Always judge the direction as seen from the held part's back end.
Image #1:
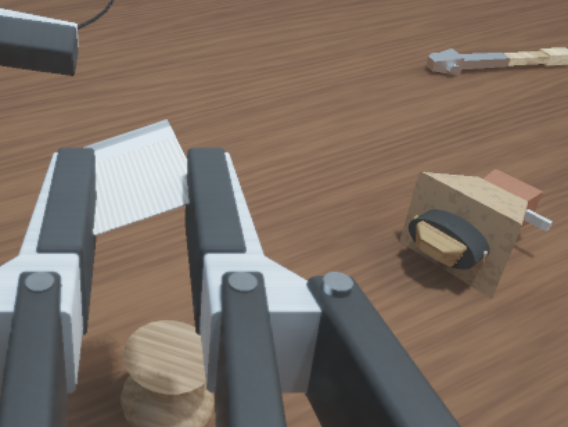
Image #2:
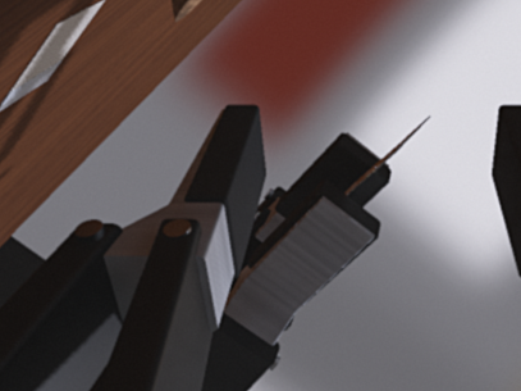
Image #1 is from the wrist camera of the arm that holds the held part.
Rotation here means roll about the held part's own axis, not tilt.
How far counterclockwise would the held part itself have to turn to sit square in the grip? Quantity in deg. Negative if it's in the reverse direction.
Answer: -15
